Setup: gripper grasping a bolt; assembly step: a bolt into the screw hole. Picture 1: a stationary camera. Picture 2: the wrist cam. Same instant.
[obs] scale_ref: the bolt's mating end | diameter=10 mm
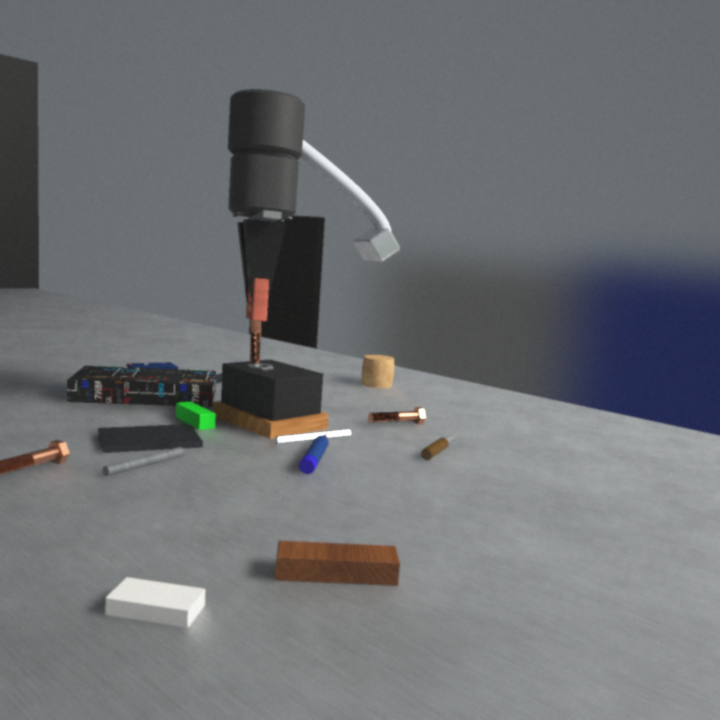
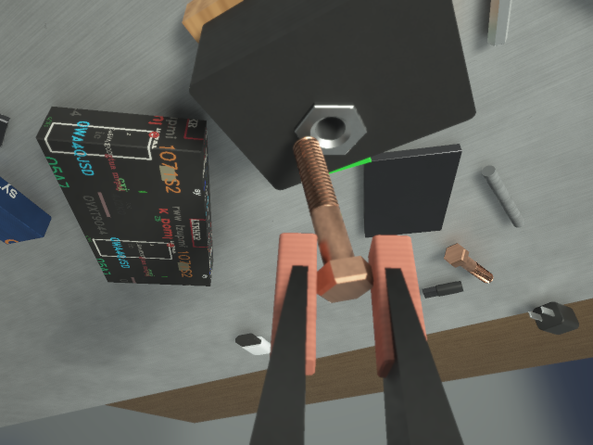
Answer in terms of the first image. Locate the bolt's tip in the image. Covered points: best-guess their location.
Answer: (254, 361)

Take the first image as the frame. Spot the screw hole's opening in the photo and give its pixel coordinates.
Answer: (260, 365)

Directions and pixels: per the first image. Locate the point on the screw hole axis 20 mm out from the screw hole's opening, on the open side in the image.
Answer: (261, 344)

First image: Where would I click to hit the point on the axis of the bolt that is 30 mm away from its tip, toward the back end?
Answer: (255, 331)

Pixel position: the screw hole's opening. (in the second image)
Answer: (330, 132)

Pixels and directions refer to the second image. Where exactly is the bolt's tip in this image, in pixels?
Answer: (306, 145)

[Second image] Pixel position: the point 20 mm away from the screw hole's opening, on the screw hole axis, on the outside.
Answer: (335, 174)

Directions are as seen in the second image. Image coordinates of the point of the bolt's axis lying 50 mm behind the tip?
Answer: (341, 268)

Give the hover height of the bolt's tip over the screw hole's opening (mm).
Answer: 2 mm

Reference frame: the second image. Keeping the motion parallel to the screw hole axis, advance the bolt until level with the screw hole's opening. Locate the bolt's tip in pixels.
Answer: (305, 142)

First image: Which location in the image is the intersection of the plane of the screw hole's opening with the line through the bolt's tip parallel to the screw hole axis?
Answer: (254, 363)

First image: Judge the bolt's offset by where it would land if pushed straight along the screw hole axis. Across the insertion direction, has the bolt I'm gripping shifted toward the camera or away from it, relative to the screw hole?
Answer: It has shifted away from the camera.

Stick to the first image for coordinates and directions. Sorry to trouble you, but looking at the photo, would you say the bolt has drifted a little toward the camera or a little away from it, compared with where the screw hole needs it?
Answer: away

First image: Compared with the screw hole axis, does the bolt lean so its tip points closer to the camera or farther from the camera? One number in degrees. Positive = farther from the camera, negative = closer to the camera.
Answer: 10

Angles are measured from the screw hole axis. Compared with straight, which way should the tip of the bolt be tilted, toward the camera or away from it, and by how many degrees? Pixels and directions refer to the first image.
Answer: Toward the camera, 10°

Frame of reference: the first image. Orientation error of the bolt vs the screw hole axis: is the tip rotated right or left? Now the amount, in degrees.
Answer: Right, 1 deg

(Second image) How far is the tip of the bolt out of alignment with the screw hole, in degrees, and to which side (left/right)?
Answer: 9 degrees, left

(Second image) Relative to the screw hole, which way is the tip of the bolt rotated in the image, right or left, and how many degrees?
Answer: Left, 9 degrees
